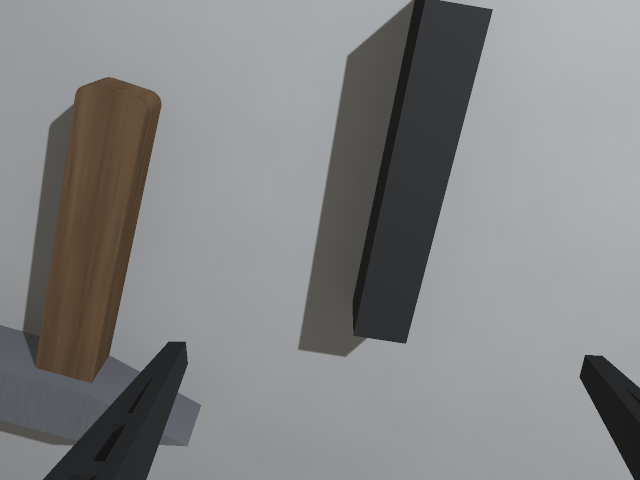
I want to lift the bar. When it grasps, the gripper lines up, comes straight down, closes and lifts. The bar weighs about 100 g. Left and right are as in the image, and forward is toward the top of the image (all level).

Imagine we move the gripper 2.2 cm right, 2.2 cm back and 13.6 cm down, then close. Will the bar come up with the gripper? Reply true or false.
true

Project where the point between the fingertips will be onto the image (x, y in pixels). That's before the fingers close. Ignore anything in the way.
(409, 213)

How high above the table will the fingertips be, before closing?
2.8 cm
